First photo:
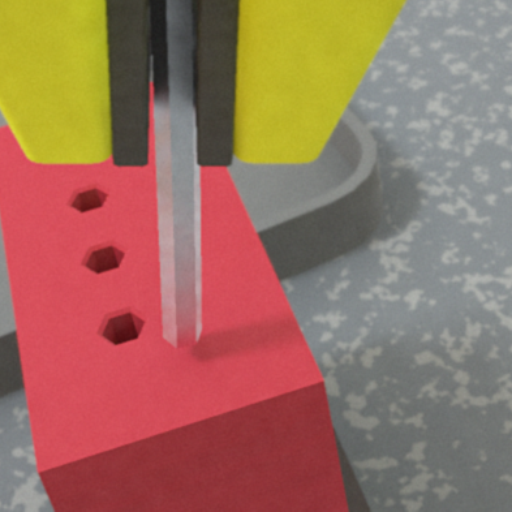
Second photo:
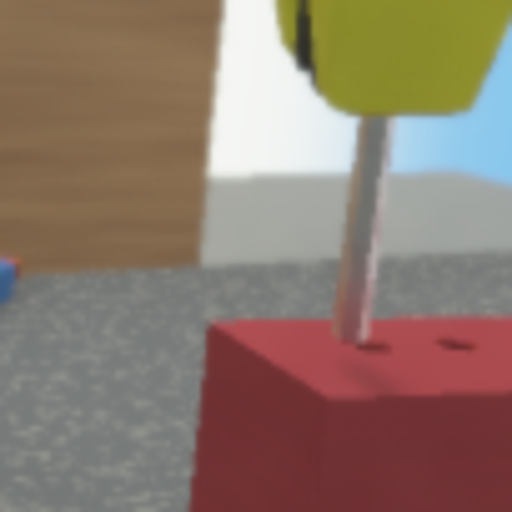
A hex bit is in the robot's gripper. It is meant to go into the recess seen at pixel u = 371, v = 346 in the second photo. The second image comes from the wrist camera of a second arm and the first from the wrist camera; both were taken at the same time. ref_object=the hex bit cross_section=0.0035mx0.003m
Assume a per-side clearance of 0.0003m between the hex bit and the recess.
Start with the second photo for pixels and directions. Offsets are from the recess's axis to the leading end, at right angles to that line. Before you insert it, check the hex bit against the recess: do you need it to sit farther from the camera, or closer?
Farther

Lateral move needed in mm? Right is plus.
2 mm

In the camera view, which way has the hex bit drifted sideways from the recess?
To the left

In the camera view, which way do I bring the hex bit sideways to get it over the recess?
To the right

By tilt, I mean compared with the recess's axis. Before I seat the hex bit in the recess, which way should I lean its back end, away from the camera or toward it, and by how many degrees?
Away from the camera, by 10.5 degrees.

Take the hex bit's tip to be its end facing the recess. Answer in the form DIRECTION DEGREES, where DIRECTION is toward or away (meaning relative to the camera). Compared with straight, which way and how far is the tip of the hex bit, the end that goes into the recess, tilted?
away 10.5

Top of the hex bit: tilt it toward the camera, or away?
Away
